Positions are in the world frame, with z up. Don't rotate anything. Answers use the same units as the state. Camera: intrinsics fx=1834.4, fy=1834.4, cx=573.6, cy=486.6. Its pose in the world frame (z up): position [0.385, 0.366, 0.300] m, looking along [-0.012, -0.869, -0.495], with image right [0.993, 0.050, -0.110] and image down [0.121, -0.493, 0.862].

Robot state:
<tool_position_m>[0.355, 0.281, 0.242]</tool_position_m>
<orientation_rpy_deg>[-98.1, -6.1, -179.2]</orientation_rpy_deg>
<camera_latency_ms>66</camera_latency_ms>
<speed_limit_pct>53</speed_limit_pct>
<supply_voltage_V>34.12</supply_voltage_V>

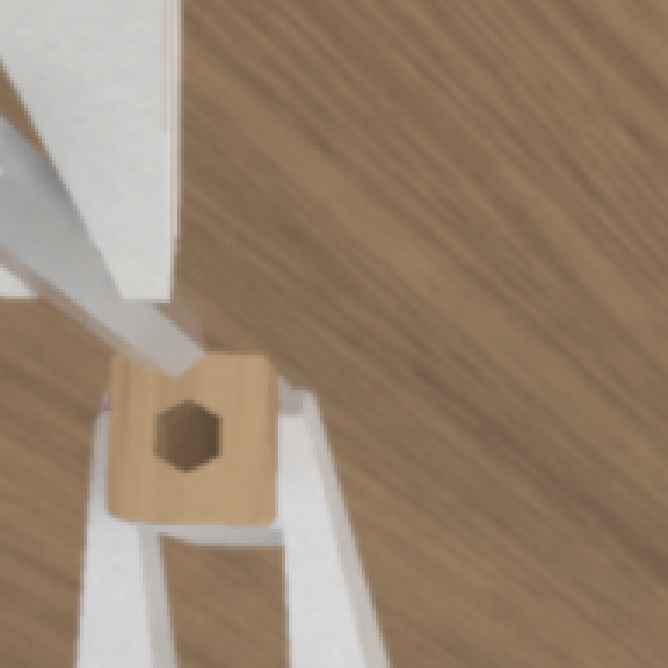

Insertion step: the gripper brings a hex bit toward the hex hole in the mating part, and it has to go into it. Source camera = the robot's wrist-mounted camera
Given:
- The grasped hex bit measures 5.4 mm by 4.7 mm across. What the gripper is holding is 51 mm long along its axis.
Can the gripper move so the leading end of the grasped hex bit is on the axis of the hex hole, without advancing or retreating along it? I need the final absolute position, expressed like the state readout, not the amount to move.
[0.353, 0.279, 0.246]
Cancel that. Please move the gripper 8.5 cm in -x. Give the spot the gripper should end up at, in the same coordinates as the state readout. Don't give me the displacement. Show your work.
Now at [0.355, 0.281, 0.242]
Move by [-0.085, 0.000, 0.000]
x: 0.355 - 0.085 = 0.270
y: 0.281 + 0.000 = 0.281
z: 0.242 + 0.000 = 0.242
Answer: [0.270, 0.281, 0.242]
